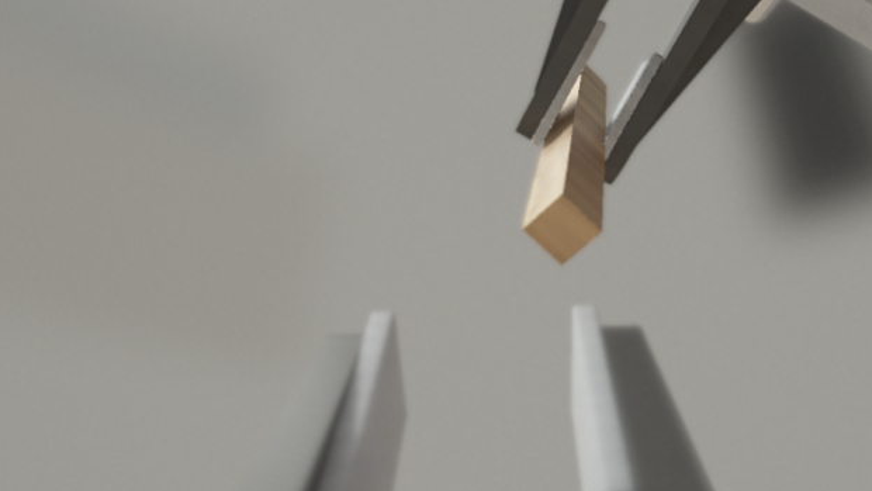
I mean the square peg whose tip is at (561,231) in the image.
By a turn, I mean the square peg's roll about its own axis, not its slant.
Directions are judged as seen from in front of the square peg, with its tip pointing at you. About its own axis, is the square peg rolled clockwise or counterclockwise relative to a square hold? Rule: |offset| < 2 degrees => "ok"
clockwise
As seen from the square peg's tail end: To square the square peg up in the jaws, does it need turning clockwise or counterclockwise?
clockwise
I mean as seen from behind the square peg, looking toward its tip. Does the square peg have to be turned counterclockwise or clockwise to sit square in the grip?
clockwise
